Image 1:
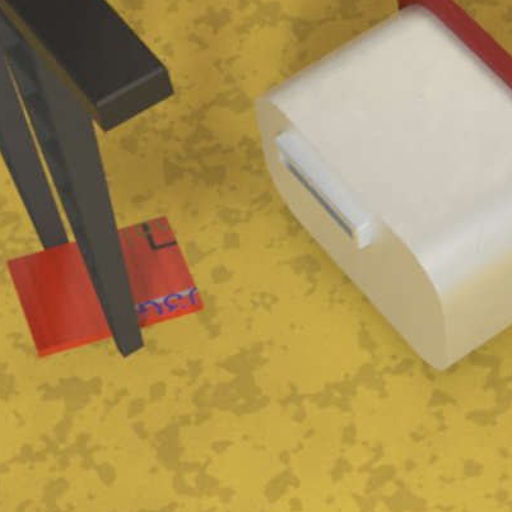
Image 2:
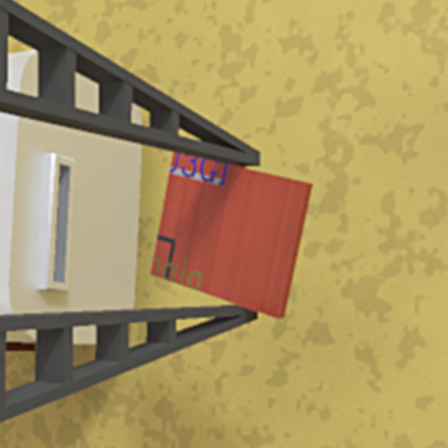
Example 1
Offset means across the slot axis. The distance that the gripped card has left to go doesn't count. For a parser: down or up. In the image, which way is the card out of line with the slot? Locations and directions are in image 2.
up
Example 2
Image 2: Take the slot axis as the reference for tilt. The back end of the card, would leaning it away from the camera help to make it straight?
Yes
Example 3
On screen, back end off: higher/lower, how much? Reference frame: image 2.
Lower, 13.9°
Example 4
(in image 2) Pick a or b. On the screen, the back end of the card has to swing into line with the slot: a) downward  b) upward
b
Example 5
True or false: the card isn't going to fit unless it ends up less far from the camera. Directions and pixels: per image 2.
False
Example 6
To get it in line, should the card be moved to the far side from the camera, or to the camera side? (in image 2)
To the far side from the camera, 4.2 mm.
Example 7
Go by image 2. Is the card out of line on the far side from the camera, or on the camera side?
On the camera side, 4.2 mm.
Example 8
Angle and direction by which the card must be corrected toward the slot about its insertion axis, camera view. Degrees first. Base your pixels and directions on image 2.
5.2° clockwise
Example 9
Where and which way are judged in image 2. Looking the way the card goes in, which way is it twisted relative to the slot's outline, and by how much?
Counterclockwise, 5.2°
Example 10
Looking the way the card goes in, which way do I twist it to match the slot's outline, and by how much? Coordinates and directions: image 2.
Clockwise, 5.2°
